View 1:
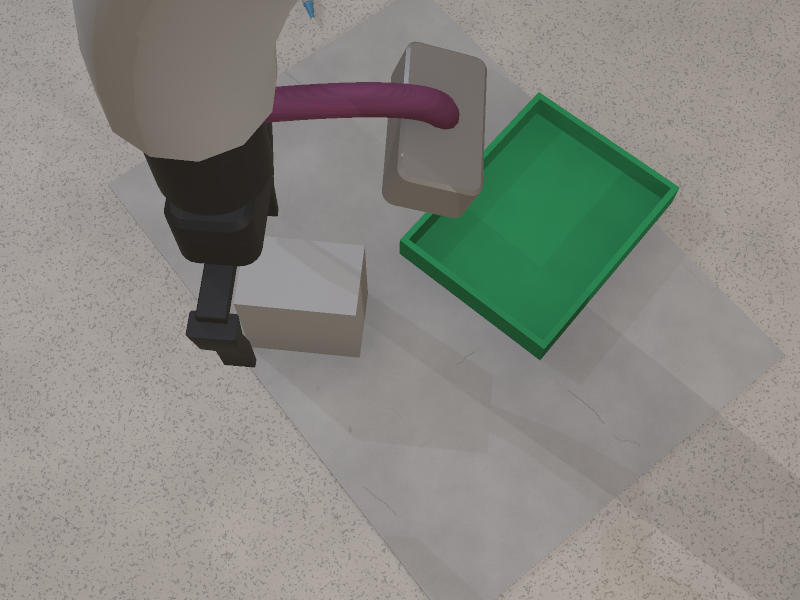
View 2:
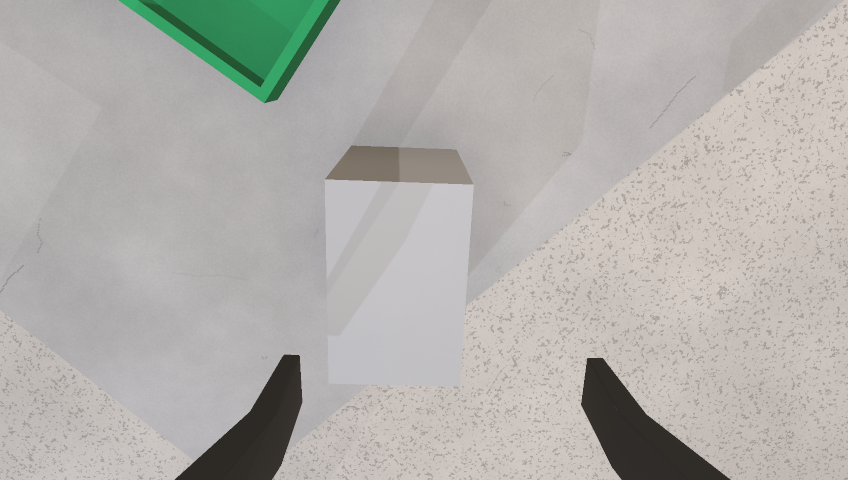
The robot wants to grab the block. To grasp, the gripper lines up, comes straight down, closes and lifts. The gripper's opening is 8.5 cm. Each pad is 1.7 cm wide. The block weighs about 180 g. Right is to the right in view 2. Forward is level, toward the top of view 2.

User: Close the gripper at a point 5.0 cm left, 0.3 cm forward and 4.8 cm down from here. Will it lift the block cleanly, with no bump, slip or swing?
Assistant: No.
